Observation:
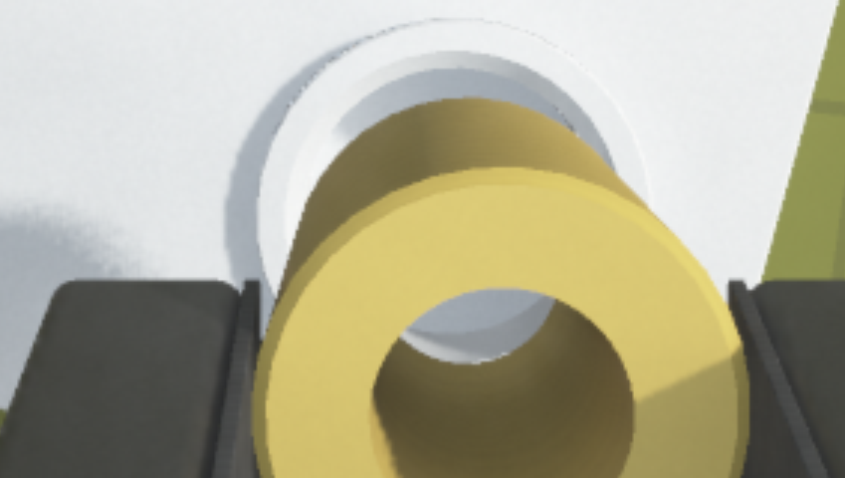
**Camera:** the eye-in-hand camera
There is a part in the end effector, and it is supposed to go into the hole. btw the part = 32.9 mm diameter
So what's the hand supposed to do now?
It's lined up and straight, so guide it straight in.
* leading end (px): [466, 272]
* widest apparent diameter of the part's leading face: 350 px
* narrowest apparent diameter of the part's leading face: 343 px
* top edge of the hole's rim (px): [454, 69]
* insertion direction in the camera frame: [0.00, -0.13, 0.99]
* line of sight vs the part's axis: 10 deg
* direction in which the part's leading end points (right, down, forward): [0.00, -0.13, 0.99]
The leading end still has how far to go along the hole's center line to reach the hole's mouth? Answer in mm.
Can't tell exactly from nearly end-on: about 25 to 47 mm. A look from the side would settle it.
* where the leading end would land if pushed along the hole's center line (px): [454, 220]
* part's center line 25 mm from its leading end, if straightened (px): [479, 327]
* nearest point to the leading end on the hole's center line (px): [466, 272]
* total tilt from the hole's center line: 0 deg
